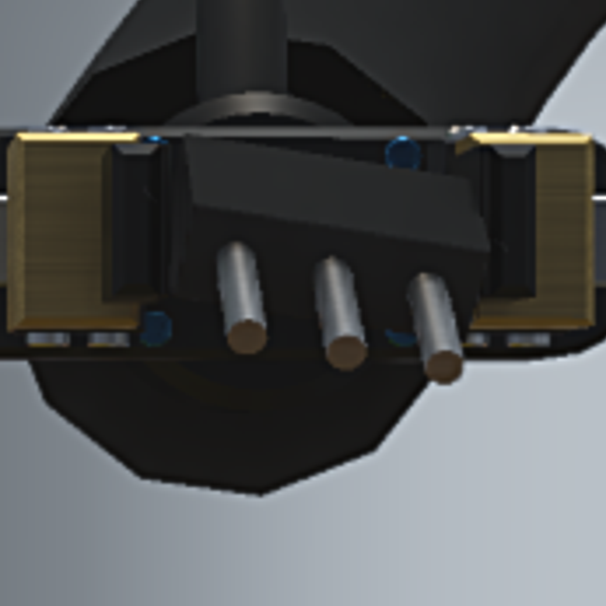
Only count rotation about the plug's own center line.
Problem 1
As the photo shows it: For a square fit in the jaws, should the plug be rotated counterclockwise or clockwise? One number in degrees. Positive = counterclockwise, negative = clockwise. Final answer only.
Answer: 10
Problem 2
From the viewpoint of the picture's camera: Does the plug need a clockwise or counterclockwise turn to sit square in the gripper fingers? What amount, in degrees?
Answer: Counterclockwise, 10°
